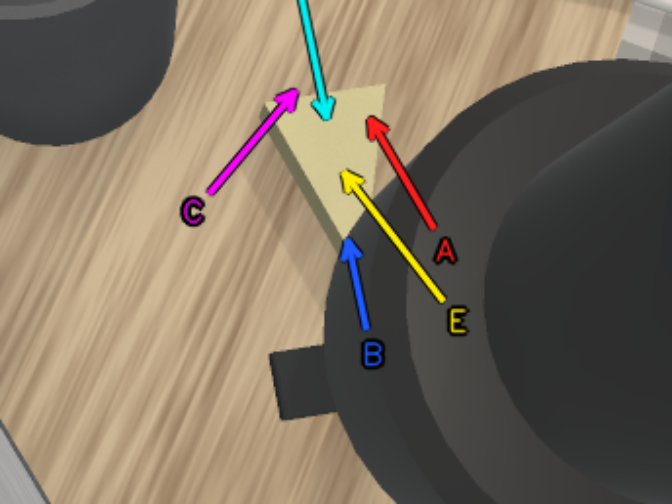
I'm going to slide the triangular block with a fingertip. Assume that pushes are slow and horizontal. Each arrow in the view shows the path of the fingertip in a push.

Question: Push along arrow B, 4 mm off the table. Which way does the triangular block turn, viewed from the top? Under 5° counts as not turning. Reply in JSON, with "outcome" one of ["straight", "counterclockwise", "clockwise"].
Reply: {"outcome": "straight"}

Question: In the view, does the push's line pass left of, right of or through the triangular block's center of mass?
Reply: Through it

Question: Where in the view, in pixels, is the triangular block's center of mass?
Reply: [332, 158]

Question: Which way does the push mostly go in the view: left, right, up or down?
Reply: up

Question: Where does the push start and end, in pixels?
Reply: From [366, 327] to [348, 241]
